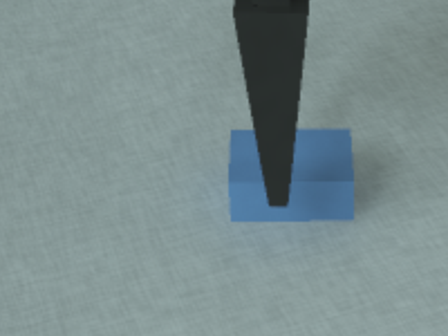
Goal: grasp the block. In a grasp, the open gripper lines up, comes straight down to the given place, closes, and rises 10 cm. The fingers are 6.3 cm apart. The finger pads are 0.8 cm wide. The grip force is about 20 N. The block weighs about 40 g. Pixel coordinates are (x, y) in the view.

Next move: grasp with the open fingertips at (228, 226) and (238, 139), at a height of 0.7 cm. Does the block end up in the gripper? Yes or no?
Yes
